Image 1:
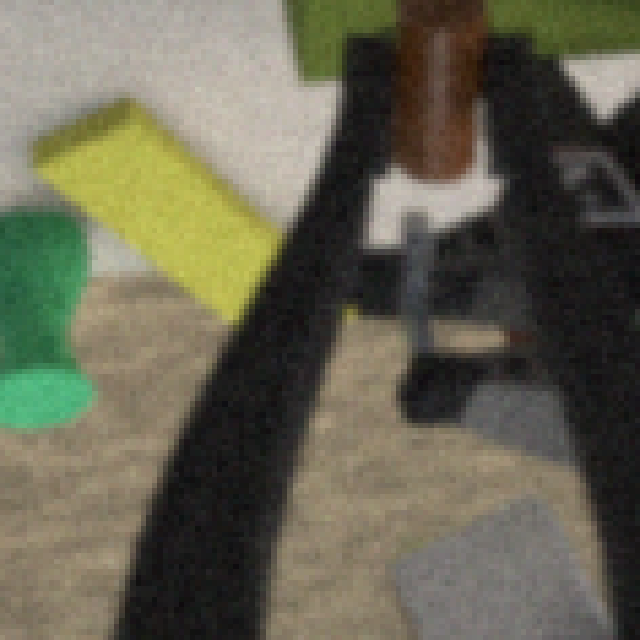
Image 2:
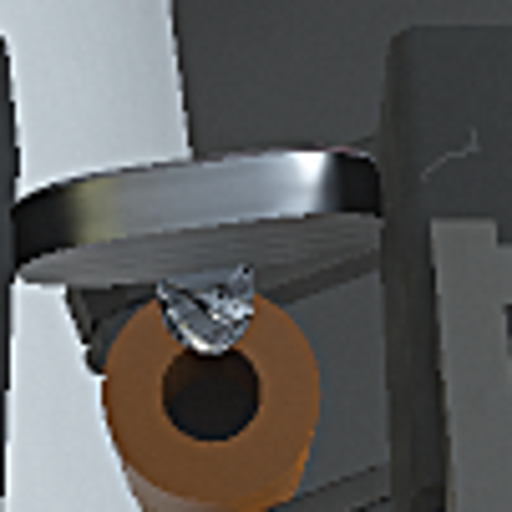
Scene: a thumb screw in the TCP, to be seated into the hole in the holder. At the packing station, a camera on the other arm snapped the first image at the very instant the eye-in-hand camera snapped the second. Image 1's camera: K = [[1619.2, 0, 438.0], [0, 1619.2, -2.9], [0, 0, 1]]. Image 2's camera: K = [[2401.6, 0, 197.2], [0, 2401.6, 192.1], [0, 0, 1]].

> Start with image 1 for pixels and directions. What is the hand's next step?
Move the thumb screw 1.9 mm right and 0.7 mm away from the camera. Then slide it straight in.
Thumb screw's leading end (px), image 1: (416, 220)
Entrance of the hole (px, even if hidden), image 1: (434, 155)
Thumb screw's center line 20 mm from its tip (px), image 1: (415, 322)
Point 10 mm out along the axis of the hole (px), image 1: (431, 212)
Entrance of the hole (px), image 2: (211, 391)
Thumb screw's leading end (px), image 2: (207, 308)
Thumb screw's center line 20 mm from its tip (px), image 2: (197, 220)
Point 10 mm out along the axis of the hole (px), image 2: (209, 358)
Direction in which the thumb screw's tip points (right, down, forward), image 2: [0.02, 0.20, 0.98]
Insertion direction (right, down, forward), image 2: [0.01, 0.23, 0.97]
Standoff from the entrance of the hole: 10.8 mm
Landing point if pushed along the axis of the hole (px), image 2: (208, 348)
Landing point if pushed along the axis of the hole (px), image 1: (418, 158)
